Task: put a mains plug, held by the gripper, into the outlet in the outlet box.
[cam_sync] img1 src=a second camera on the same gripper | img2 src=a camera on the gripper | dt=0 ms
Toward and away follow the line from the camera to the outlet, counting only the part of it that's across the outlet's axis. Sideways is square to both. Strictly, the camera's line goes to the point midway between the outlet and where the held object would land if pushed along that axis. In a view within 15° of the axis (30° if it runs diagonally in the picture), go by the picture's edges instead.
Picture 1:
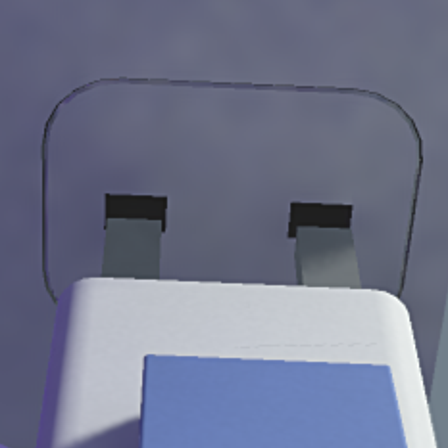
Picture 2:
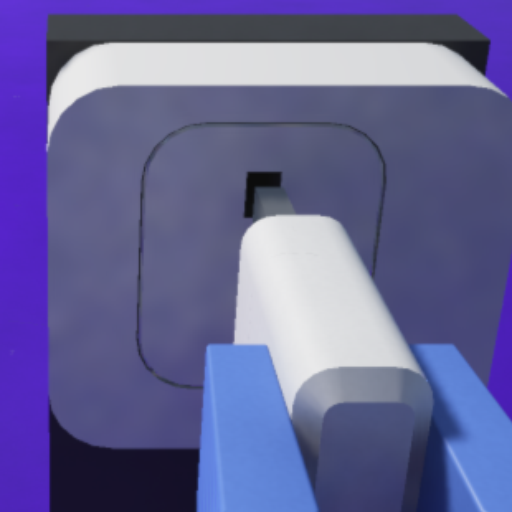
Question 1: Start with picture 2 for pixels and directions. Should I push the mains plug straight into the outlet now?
Yes. It's lined up and straight, so push it straight in.
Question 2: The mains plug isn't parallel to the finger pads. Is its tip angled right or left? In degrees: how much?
0°
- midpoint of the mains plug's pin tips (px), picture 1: [228, 235]
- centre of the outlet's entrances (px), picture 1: [227, 217]
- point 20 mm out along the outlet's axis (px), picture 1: [230, 312]
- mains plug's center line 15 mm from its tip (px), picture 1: [230, 308]
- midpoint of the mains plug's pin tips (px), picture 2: [261, 275]
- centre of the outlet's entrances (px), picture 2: [257, 263]
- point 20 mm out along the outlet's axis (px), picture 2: [280, 328]
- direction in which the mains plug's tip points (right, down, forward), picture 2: [0.00, -0.42, 0.91]
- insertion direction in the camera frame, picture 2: [0.00, -0.42, 0.91]
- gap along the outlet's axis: 4.2 mm
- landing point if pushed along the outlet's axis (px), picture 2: [257, 263]
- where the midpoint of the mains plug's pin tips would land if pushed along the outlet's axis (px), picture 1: [227, 217]
